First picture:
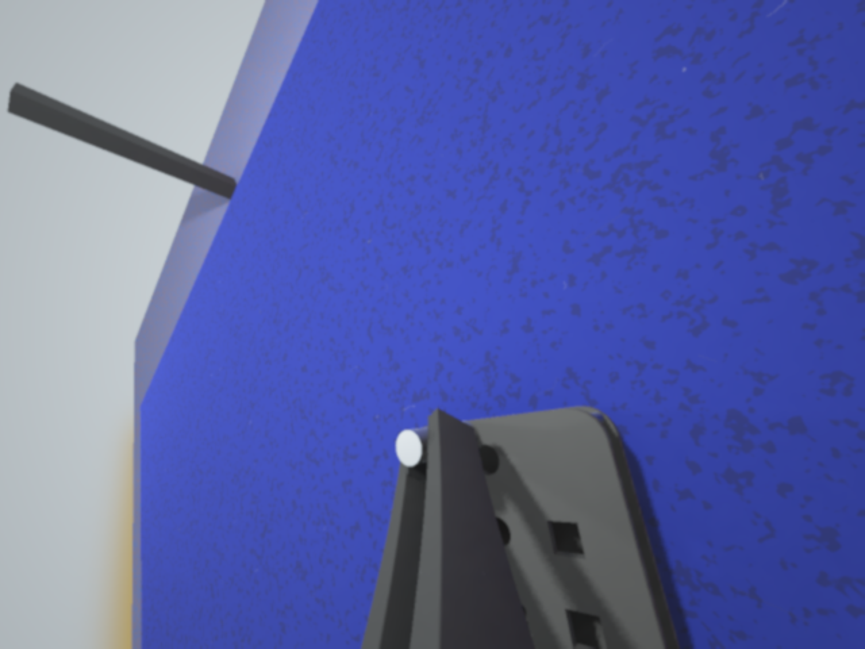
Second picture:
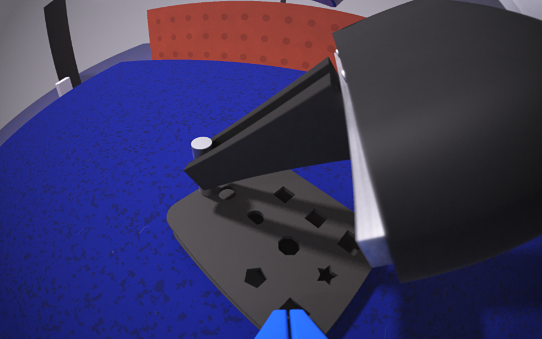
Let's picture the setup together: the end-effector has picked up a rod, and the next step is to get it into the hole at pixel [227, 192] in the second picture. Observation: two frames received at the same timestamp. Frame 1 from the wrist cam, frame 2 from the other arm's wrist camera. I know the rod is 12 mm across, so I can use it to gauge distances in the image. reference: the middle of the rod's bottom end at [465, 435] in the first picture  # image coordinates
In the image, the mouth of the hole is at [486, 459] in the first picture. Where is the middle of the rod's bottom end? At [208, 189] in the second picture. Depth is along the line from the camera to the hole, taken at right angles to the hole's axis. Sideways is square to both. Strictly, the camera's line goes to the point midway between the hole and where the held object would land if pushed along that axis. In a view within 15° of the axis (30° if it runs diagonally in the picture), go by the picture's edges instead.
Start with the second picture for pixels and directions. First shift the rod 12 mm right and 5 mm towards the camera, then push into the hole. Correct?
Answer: Yes. It's already straight, so go ahead.

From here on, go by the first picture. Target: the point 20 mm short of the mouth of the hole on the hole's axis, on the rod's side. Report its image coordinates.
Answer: [460, 468]

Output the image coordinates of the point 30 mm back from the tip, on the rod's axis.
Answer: [423, 444]

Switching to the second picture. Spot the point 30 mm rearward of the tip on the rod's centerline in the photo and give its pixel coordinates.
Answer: [202, 154]

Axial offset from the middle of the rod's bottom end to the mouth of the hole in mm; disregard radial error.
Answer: 1 mm

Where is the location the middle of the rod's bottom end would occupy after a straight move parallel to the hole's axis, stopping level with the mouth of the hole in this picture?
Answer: [208, 190]

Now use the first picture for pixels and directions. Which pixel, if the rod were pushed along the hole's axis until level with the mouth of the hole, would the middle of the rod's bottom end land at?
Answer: [466, 435]

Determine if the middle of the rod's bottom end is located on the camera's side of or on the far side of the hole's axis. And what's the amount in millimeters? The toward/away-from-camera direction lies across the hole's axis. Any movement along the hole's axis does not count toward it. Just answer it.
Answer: far side, 6 mm
